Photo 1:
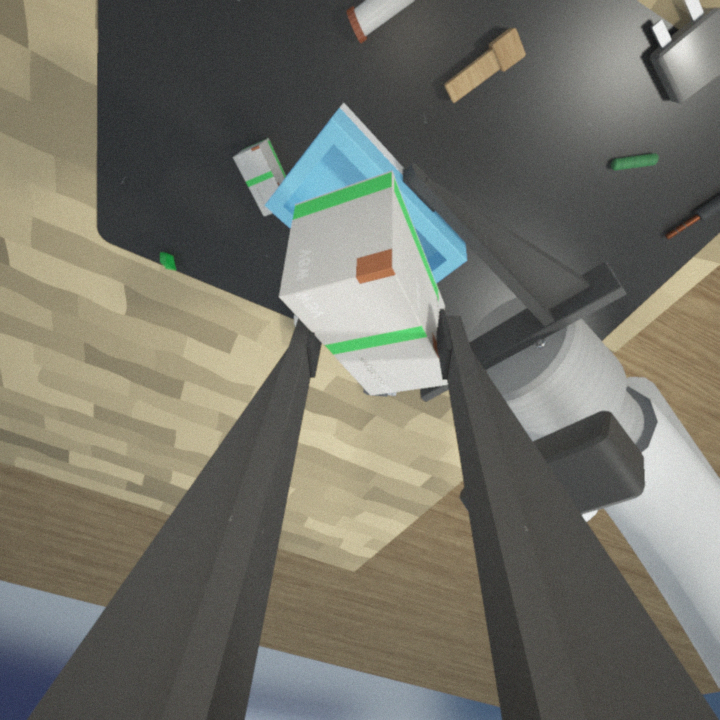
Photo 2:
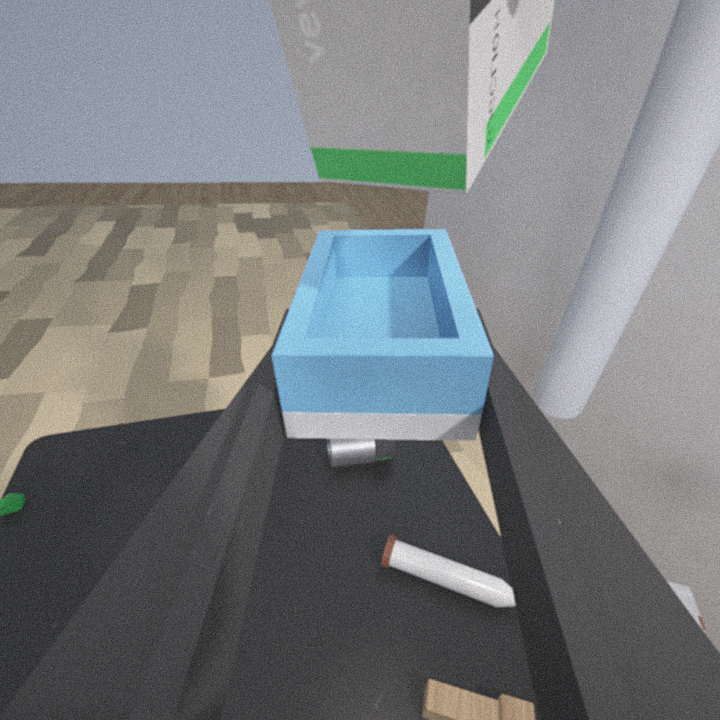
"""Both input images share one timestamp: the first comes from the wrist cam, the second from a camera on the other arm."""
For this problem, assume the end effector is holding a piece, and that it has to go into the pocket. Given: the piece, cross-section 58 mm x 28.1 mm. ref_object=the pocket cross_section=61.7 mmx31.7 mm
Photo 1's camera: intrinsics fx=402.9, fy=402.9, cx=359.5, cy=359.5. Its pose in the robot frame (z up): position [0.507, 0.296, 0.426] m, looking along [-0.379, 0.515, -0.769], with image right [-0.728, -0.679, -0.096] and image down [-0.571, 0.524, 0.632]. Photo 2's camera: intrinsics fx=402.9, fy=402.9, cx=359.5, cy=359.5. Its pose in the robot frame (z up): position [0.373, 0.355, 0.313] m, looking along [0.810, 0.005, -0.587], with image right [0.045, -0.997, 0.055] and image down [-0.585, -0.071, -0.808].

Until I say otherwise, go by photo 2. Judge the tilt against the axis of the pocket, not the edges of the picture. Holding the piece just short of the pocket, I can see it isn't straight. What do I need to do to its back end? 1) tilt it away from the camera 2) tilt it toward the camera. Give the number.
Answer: 1
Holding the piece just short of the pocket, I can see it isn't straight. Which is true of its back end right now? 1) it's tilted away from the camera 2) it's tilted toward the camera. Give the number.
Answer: 2
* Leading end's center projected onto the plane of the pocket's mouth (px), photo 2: (430, 275)
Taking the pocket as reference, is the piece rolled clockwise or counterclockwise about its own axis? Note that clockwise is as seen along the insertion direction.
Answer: Clockwise
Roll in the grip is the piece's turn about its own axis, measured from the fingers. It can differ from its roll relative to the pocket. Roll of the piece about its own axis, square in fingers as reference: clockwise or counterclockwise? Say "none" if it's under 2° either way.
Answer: Counterclockwise
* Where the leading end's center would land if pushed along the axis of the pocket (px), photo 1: (390, 213)
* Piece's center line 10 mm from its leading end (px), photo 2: (443, 54)
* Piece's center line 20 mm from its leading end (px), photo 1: (379, 311)
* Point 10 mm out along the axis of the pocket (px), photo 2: (381, 237)
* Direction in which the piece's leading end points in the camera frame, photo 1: [0.04, -0.87, 0.49]
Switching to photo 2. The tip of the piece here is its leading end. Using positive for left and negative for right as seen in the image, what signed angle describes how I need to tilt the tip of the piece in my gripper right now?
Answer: 8°
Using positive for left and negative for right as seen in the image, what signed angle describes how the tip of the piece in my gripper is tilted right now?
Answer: -8°
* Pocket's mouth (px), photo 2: (381, 274)
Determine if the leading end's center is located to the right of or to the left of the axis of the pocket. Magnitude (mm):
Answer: 12.9 mm right
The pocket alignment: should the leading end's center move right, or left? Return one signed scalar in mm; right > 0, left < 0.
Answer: -12.9
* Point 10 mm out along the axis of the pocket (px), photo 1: (362, 245)
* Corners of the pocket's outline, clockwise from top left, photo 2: (333, 235), (430, 234), (459, 338), (304, 337)
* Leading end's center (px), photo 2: (444, 111)
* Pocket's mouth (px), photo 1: (366, 233)
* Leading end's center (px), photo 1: (380, 260)
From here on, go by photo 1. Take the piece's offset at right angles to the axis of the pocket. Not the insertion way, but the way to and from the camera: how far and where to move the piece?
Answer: 10.8 mm farther from the camera
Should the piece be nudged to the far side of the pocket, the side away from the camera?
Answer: Yes
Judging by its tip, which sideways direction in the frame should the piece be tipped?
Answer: Right
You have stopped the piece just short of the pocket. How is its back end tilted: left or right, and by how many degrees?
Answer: Right, 9°
